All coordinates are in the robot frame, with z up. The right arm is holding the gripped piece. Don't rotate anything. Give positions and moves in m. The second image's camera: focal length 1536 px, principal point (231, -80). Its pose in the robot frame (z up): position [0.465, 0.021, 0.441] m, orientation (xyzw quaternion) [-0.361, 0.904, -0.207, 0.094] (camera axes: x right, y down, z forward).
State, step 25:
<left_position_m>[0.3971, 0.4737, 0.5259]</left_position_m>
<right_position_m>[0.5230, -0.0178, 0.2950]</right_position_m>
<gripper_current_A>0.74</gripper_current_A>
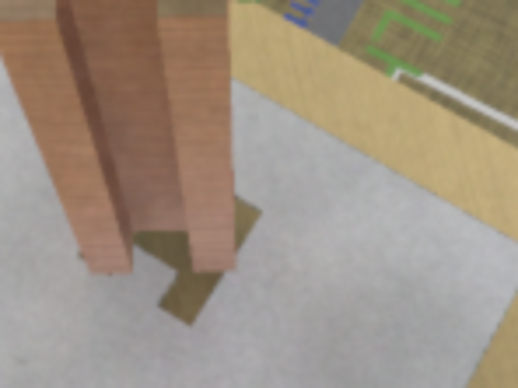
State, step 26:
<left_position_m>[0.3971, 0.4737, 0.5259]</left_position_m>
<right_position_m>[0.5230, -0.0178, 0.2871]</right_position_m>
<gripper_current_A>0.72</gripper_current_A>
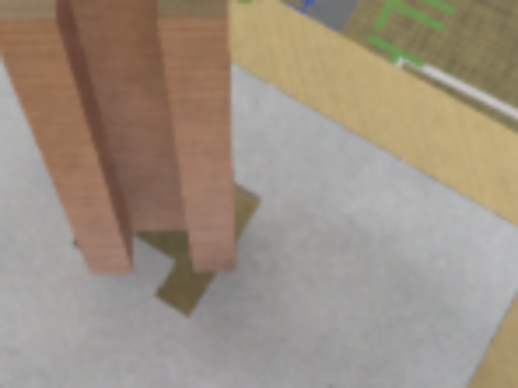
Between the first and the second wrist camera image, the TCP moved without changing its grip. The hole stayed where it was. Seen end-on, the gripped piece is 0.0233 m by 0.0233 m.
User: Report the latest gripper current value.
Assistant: 0.72 A
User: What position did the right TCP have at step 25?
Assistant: [0.5230, -0.0178, 0.2950]
